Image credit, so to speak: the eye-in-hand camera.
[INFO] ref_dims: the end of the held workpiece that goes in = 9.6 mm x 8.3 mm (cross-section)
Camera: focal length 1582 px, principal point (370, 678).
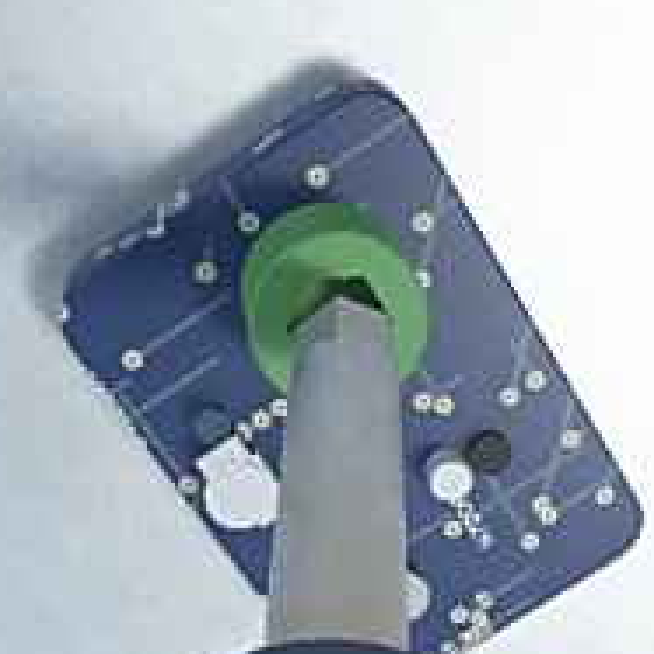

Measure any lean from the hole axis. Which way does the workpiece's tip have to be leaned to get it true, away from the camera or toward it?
Away

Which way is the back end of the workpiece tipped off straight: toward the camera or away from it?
The back end is tipped away from the camera.

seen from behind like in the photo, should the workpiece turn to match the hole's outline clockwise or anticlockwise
anticlockwise

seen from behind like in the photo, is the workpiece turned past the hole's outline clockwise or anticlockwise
clockwise

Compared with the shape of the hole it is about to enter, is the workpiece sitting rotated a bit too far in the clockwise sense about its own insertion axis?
Yes

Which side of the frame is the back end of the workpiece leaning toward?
Left

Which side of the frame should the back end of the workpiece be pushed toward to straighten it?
Right
